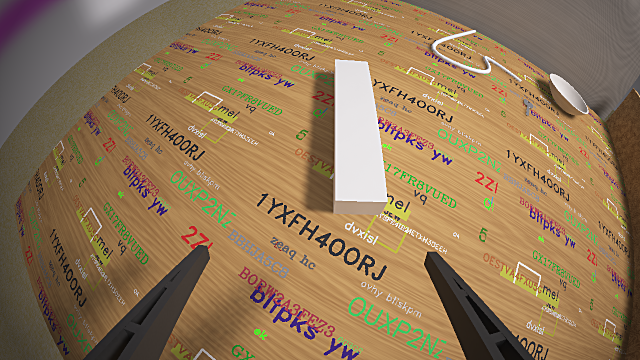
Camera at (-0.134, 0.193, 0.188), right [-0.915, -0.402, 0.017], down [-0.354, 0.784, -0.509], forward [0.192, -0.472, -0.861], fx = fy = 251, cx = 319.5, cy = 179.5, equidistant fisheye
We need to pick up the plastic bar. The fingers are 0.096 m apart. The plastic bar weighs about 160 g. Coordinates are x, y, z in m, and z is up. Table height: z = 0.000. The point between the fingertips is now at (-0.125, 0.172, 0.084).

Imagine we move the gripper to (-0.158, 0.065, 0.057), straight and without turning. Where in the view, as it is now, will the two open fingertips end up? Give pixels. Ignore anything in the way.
(353, 140) and (473, 148)

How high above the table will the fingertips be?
0.057 m

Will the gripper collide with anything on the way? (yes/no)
no
